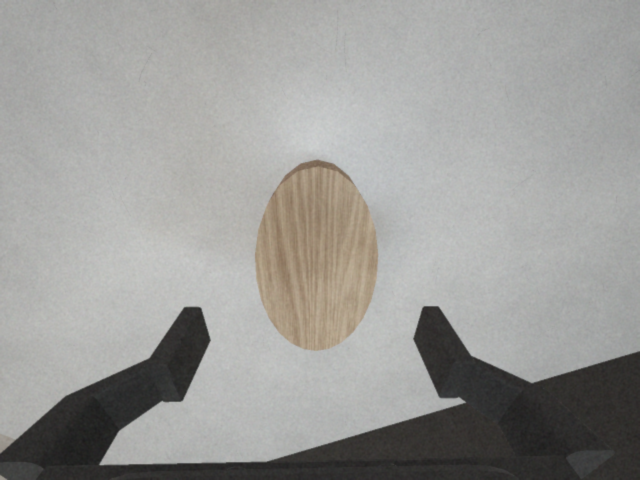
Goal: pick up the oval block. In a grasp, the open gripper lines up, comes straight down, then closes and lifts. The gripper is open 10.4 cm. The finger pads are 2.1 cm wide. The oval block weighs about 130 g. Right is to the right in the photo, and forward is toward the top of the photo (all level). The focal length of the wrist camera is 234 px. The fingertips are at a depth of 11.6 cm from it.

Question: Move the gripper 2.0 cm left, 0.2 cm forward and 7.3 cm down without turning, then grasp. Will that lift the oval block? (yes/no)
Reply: no
